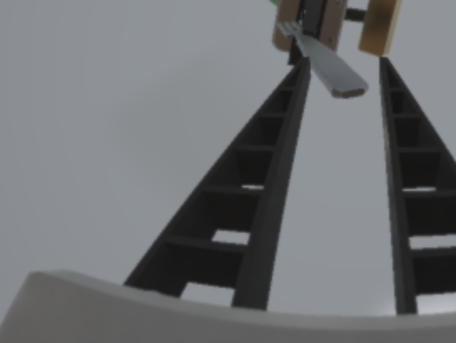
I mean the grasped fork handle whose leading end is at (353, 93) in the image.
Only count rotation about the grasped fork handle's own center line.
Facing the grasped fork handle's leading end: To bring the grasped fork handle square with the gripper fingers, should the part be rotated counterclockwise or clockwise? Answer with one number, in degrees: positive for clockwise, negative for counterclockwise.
16

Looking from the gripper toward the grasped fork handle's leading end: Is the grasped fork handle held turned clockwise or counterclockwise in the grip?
clockwise
